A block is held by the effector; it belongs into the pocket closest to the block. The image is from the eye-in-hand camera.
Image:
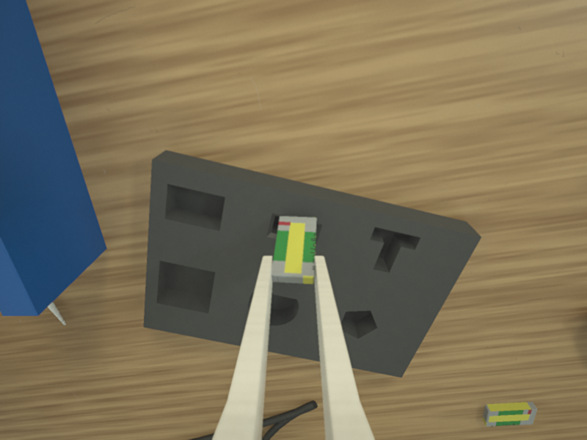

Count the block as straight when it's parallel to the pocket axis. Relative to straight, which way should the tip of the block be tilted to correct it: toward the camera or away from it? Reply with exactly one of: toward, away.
away
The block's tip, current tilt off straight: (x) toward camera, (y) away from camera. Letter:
x
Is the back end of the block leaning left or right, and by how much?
Left, 2°
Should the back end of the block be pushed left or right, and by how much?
Right, 2°
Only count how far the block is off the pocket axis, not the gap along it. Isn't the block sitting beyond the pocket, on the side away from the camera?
No
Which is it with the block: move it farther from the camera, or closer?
Move it farther from the camera, 7 mm.
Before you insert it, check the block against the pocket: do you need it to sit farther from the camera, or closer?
Farther
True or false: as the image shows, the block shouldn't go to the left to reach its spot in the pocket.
False
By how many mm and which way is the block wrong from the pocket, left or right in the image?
2 mm right
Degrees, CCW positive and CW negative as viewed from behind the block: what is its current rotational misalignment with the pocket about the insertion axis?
14°
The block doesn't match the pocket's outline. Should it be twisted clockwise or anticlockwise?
clockwise
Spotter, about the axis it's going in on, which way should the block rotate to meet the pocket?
Clockwise
